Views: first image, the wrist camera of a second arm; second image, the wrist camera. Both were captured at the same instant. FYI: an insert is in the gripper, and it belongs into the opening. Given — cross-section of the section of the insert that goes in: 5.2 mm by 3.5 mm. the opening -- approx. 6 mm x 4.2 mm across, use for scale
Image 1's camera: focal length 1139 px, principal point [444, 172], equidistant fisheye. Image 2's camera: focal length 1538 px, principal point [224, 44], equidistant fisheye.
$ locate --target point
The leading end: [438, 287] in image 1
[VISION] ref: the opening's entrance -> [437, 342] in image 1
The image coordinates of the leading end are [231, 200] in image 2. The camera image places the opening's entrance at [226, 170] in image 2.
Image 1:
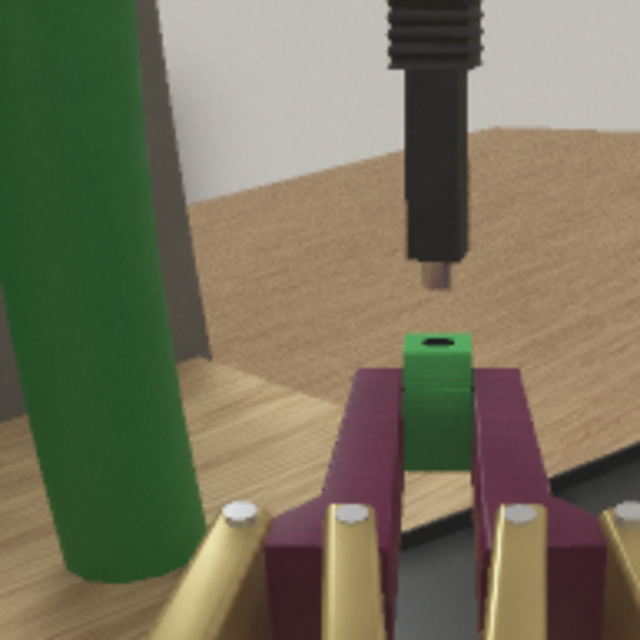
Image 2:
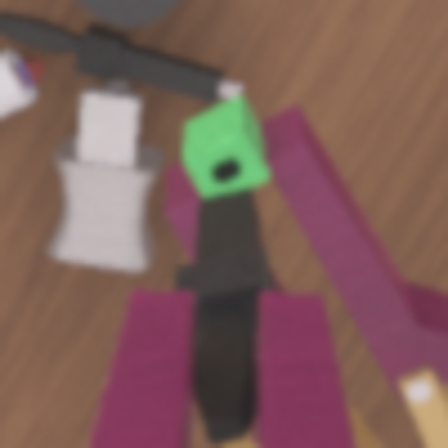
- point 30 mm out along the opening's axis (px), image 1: [437, 178]
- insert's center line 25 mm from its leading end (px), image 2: [229, 255]
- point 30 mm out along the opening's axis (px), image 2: [225, 231]
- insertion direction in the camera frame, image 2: [0.01, -0.25, 0.97]
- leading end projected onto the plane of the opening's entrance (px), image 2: [231, 179]
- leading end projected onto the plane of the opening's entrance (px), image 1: [438, 345]
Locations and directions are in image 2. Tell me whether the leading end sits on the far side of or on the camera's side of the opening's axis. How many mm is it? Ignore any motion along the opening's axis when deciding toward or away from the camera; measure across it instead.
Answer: 1.6 mm to the far side
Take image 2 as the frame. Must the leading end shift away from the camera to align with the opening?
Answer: no
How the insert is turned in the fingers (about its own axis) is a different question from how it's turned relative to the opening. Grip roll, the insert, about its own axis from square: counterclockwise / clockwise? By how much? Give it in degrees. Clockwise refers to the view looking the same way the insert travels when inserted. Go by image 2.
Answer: Hard to tell from this view: somewhere between 3° counterclockwise and 42° counterclockwise. I'd look again from closer, or from another side.
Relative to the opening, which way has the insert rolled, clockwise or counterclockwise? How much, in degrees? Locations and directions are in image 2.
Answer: Unclear from this view: probably between 40° clockwise and 1° clockwise. A closer look or another angle would help.
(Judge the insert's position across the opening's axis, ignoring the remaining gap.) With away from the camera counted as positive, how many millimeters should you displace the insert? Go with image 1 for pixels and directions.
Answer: 1.9 mm
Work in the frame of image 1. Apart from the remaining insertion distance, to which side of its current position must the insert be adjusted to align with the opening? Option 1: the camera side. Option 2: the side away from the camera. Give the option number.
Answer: 2
